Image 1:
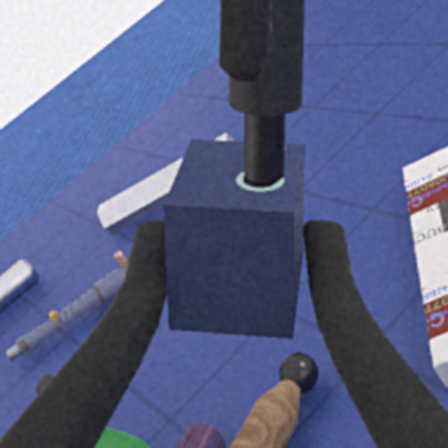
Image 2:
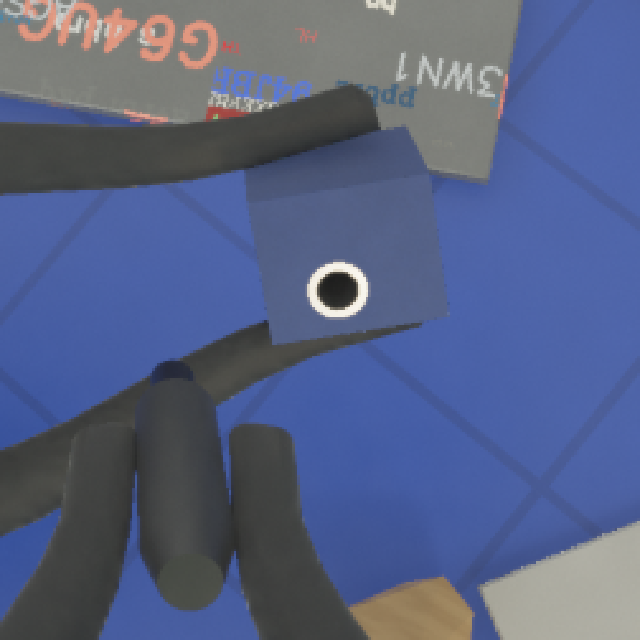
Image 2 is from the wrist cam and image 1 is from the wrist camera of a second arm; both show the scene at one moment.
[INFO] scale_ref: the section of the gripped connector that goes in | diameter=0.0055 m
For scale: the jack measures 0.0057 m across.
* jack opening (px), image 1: x=260, y=179
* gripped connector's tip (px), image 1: x=264, y=179
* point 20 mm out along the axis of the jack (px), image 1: x=260, y=65
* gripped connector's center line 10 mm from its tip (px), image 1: x=265, y=110
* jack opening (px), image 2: x=337, y=290
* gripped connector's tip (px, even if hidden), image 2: x=172, y=376
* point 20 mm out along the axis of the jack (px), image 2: x=352, y=352
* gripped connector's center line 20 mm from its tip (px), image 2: x=178, y=451
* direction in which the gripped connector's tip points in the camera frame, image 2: [-0.05, -0.30, 0.95]
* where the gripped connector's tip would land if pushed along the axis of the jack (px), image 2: x=174, y=338
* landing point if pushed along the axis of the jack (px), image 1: x=264, y=256
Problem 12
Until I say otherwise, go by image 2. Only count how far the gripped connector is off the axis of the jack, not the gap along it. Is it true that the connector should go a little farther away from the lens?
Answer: No
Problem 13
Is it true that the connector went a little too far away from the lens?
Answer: Yes
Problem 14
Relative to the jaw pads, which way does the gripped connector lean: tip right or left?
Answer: left
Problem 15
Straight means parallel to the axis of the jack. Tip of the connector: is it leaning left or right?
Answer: Left.
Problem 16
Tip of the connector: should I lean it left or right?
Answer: Right.
